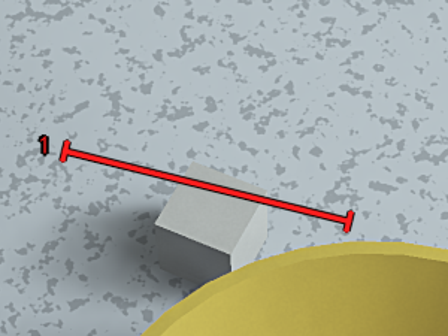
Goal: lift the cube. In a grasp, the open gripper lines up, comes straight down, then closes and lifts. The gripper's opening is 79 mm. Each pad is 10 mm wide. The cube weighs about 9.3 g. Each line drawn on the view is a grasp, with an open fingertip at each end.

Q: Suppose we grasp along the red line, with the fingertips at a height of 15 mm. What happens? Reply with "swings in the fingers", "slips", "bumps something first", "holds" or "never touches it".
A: holds
